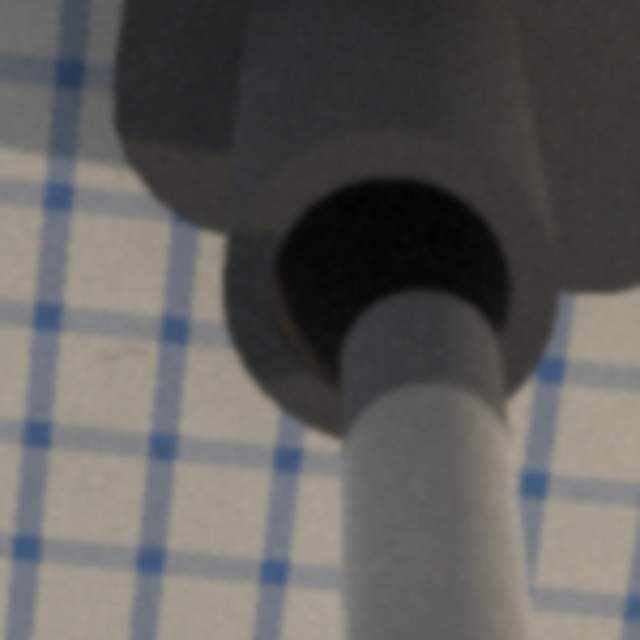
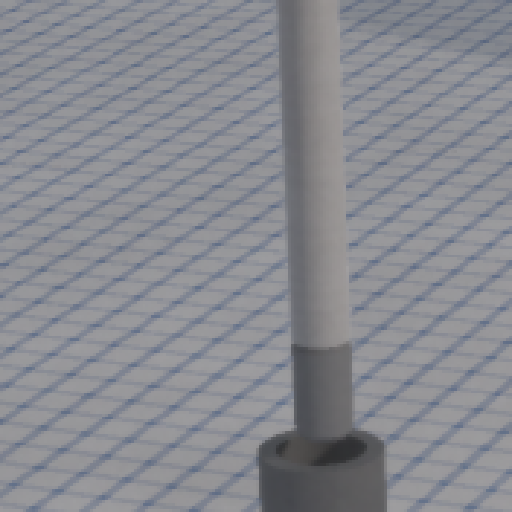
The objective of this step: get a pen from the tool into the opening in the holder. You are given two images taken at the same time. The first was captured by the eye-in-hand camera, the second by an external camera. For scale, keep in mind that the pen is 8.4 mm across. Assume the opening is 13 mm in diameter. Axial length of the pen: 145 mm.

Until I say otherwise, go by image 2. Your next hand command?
Shift the pen 3.0 mm to the far side. Then slide it straight in.
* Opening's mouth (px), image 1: (391, 290)
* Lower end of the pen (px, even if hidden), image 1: (420, 359)
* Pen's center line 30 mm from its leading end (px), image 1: (435, 595)
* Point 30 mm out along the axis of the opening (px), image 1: (400, 511)
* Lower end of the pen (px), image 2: (324, 434)
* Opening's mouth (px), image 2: (321, 448)
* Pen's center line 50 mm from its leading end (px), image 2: (311, 95)
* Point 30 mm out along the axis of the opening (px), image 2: (313, 250)
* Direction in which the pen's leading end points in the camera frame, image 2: [0.03, 0.92, 0.38]
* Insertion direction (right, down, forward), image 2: [0.03, 0.92, 0.38]
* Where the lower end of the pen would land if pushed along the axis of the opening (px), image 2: (325, 456)
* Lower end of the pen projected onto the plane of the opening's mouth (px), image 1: (419, 336)

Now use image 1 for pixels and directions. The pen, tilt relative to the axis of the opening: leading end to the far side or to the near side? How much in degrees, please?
0°
